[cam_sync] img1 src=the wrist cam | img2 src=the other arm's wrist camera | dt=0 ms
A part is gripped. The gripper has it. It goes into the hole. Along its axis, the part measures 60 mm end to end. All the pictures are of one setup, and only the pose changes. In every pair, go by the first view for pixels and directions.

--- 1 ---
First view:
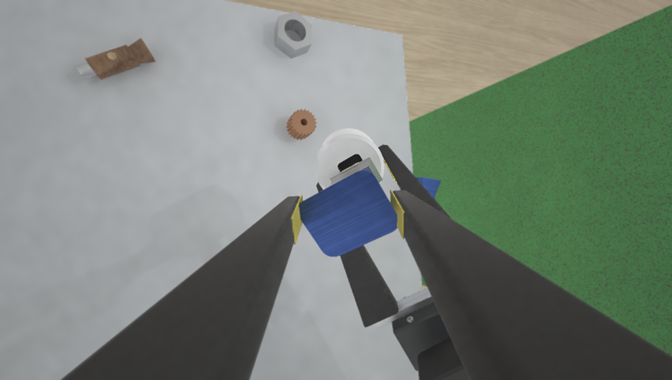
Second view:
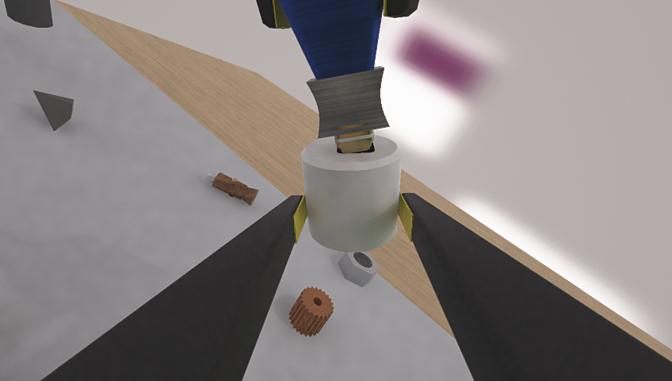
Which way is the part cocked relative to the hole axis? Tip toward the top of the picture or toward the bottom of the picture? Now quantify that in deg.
Up, 3 deg
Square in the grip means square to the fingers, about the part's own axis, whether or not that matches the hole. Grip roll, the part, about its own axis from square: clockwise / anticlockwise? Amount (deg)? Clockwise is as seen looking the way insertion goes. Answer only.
Anticlockwise, 28 deg
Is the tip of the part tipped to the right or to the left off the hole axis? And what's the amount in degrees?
Right, 7 deg
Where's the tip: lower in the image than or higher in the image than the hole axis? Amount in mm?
Lower, 3.4 mm
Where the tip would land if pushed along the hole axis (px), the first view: (356, 174)

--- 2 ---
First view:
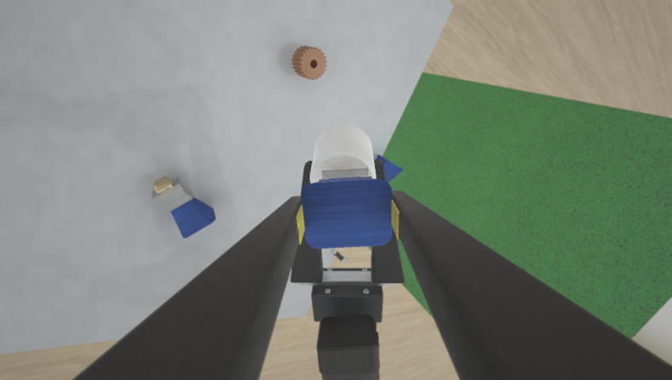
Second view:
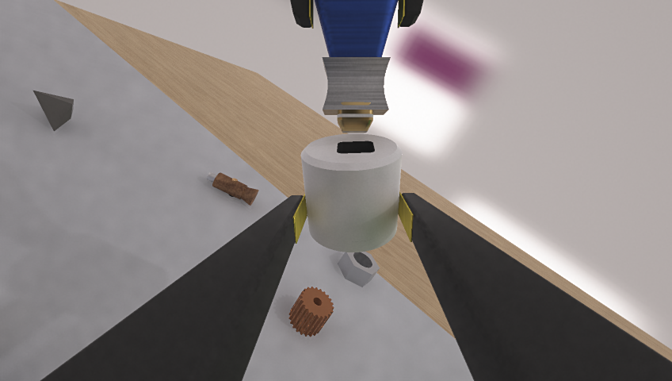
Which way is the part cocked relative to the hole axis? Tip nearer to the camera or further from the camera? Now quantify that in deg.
Further, 20 deg
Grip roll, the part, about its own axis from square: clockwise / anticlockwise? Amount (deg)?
0 deg
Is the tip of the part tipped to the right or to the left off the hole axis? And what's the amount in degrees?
Left, 1 deg
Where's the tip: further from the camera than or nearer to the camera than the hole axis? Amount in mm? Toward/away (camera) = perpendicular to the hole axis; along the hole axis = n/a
Nearer, 6.7 mm
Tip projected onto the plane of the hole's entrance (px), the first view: (345, 174)

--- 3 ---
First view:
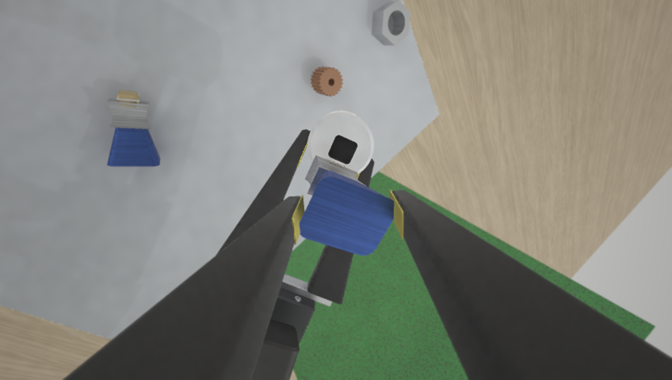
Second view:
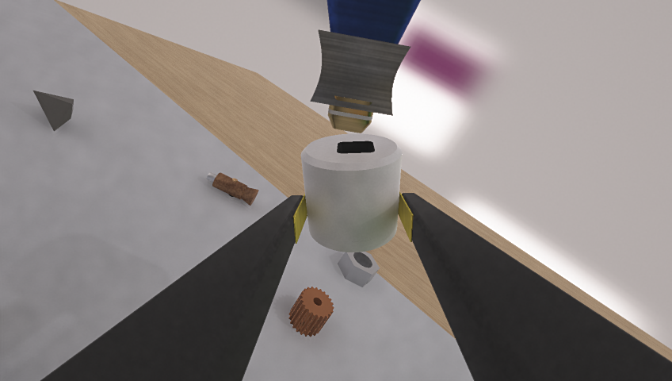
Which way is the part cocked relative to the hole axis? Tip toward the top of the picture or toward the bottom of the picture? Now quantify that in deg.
Up, 7 deg
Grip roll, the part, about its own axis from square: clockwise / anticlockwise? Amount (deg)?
Clockwise, 29 deg
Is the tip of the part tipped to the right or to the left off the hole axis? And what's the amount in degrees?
Left, 10 deg
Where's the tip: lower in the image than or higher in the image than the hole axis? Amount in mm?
Lower, 11.1 mm
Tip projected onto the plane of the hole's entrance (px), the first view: (330, 166)

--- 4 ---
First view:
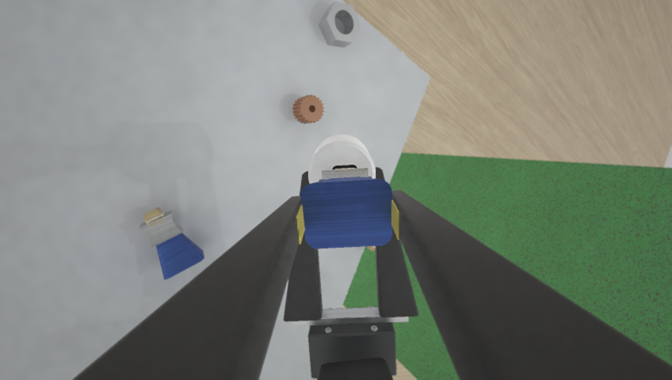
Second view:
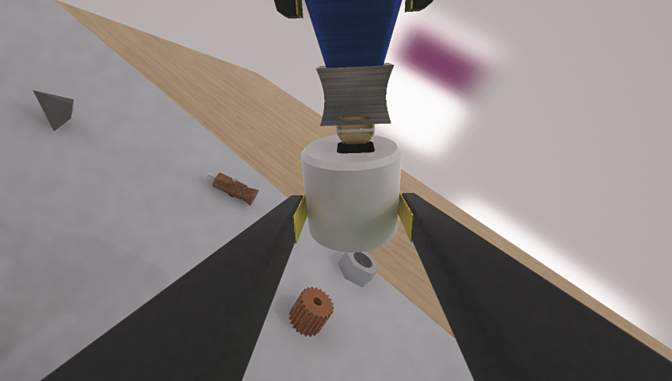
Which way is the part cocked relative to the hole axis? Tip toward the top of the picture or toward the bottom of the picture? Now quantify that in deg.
0 deg
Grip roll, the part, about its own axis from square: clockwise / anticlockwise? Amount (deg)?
0 deg
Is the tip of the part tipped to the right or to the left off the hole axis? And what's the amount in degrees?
0 deg
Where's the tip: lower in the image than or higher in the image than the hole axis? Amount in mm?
0.0 mm
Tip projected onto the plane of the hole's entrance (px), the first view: (345, 177)
